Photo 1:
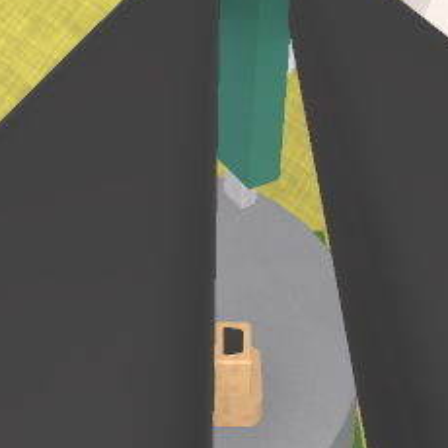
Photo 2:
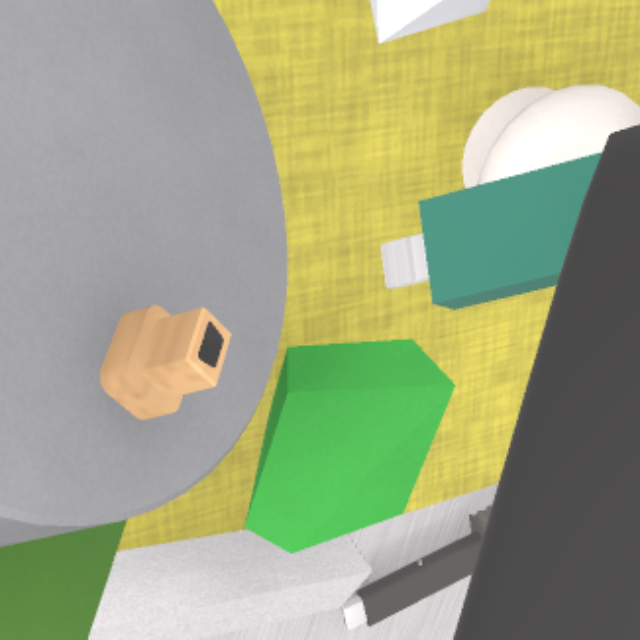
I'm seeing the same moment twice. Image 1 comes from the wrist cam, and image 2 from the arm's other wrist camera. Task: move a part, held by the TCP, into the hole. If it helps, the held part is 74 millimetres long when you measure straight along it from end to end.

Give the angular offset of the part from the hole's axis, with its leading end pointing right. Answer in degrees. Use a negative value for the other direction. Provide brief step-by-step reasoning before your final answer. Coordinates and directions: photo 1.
Leading end at [240, 197]
30 mm back along its center line: [249, 40]
If it were straight, that would be at [244, 40]
The difference has a component of 4.5 px right
At about 6.22 px/mm, that's 4.5 / 6.22 = 0.7 mm
Its back end leans asin(0.7 / 30) = 1° that way, so its leading end points left
Final answer: -1

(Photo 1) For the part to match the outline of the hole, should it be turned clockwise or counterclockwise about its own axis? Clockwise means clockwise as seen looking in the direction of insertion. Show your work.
Across its leading end, its midline runs from [232, 200] to [248, 194]
Matched to the hole, that would run from [230, 196] to [250, 197]
So it's rolled about 31° counterclockwise
Final answer: Clockwise

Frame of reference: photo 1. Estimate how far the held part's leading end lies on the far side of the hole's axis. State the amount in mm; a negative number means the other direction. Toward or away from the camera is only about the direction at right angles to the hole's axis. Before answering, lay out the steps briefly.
Photo 1: leading end at [240, 197], hole at [233, 340]
Photo 2: leading end at [389, 268], hole at [211, 346]
Let g be the gap along the axis, d the offset away from photo 1's camera, and s the offset to the right in photo 1
s ≈ 0.6 mm
In photo 1 it looks 22.3 mm out along the axis: 0.7 g + 0.72 d = 22.3
In photo 2 it looks -3.9 mm across the axis (down is positive): -0.68 d + 0.74 s = -3.9
Solving: g = 25.3 mm, d = 6.4 mm
Final answer: +6.4
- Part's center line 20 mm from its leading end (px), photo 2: [530, 232]
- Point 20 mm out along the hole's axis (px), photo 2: [341, 311]
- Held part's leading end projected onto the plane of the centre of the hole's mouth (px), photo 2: [226, 312]
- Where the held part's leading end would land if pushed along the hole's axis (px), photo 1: [237, 313]

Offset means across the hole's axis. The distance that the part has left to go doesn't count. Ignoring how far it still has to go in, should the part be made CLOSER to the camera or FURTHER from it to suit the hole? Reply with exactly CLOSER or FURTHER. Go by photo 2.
CLOSER

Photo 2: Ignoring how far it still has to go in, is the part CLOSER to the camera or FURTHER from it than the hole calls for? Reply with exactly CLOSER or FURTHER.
FURTHER
